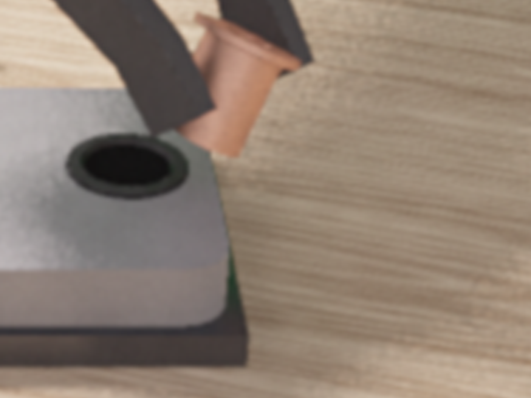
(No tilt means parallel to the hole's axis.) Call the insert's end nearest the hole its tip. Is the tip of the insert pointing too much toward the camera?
Yes

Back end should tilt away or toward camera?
toward

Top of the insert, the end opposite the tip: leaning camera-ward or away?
Away

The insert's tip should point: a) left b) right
b

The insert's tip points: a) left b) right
a

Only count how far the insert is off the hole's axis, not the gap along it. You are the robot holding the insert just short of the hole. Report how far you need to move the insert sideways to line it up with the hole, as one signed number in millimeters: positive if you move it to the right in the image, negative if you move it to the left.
-17.4 mm

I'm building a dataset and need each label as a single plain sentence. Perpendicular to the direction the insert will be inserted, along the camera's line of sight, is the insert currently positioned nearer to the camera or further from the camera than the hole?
It is positioned nearer to the camera.

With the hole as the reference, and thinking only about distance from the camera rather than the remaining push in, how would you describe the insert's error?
Closer to the camera than the target
